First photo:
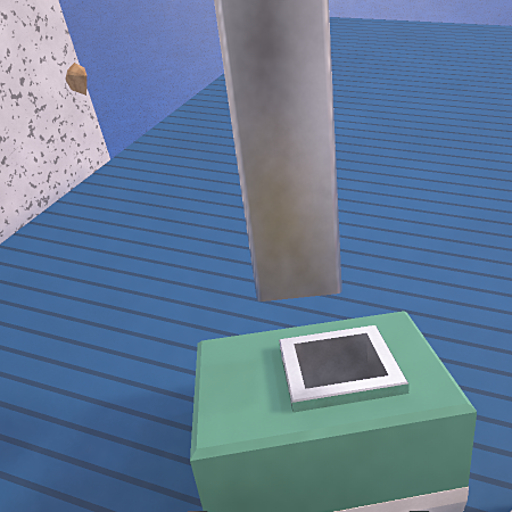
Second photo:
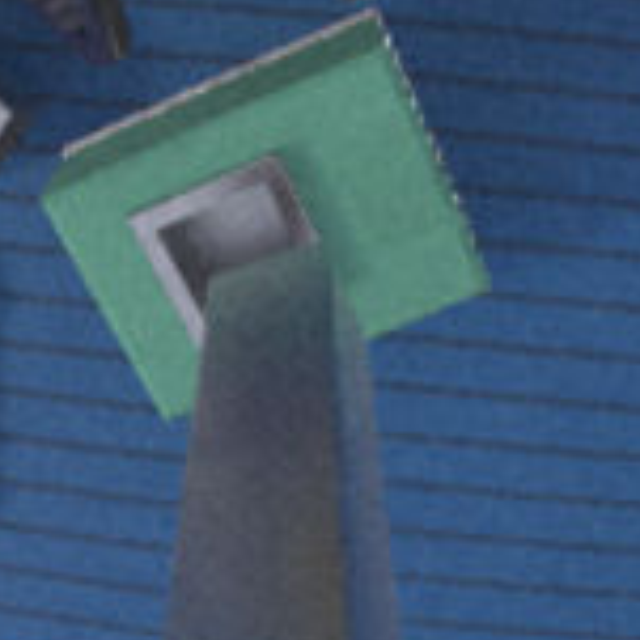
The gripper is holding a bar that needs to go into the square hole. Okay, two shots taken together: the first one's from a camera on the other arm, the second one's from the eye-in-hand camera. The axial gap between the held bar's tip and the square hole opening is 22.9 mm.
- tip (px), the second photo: (288, 311)
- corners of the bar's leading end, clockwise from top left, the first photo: (257, 267), (332, 259), (343, 293), (256, 302)
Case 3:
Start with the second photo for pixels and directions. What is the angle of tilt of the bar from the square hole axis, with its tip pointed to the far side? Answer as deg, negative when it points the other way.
0
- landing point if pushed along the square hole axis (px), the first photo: (304, 356)
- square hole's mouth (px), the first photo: (338, 358)
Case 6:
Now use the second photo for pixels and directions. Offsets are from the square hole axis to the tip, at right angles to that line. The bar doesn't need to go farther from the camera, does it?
Yes, it does.
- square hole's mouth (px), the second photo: (235, 257)
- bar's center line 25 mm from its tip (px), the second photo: (288, 387)
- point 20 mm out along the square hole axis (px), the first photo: (334, 291)
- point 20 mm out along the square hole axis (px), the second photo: (231, 305)
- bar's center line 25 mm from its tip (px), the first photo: (287, 177)
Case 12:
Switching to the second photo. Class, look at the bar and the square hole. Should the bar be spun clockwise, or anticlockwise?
anticlockwise
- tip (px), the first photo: (297, 279)
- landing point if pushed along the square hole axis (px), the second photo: (288, 256)
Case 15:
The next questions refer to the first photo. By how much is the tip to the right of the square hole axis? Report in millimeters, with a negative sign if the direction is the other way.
-9
